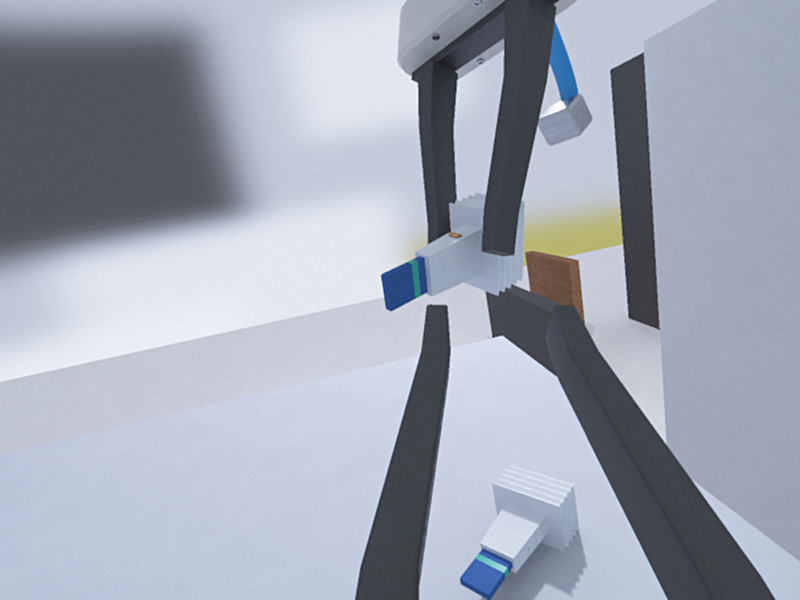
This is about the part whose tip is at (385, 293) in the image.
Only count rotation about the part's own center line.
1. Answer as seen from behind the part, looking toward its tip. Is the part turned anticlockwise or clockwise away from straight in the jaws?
anticlockwise
